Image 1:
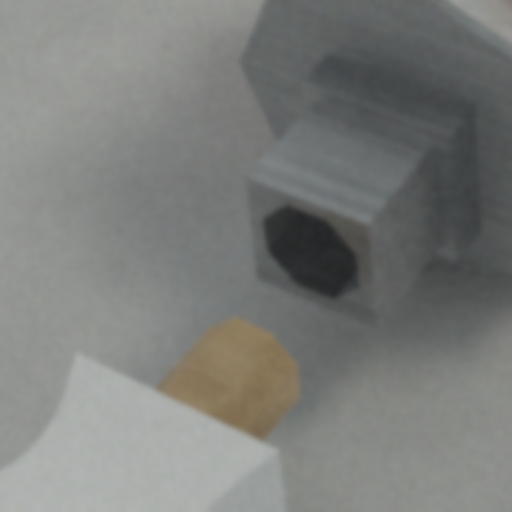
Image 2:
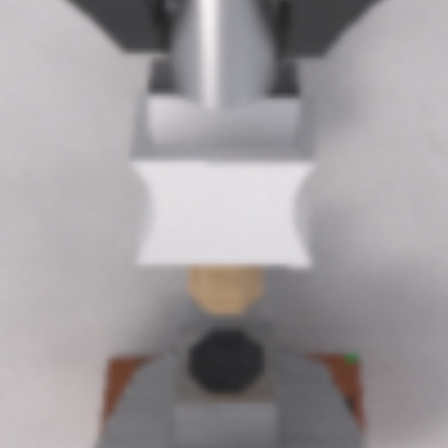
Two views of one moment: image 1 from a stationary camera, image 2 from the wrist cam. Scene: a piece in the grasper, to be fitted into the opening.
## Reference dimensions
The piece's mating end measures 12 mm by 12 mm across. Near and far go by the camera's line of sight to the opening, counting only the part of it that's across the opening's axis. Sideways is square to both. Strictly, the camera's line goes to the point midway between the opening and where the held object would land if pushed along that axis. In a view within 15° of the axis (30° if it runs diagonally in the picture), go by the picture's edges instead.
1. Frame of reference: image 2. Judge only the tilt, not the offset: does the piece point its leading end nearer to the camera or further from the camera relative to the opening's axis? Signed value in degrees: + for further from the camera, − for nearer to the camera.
-1
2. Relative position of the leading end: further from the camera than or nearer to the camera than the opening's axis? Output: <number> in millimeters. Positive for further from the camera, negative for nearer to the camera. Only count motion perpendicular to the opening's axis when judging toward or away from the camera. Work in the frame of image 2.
6.7
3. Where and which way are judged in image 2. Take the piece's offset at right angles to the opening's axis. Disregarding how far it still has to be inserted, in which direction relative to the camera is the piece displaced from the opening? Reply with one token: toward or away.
away
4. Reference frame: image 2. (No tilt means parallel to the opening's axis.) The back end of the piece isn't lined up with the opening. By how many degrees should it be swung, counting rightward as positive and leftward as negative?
-2°
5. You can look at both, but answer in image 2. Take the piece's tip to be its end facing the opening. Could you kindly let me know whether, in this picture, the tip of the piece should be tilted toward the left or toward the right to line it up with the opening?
The tip should be tilted toward the right.
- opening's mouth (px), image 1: [311, 252]
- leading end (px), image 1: [257, 358]
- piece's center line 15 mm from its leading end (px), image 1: [176, 452]
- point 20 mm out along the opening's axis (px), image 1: [210, 369]
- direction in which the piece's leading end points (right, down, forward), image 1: [0.49, -0.52, 0.70]
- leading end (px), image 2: [226, 285]
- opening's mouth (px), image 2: [225, 361]
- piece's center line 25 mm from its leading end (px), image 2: [224, 179]
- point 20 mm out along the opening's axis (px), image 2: [221, 285]
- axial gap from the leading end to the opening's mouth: 11.5 mm
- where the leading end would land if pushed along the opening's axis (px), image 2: [228, 328]
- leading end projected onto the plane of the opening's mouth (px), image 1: [312, 292]
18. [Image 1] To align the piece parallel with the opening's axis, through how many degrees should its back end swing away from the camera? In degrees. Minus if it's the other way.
-2
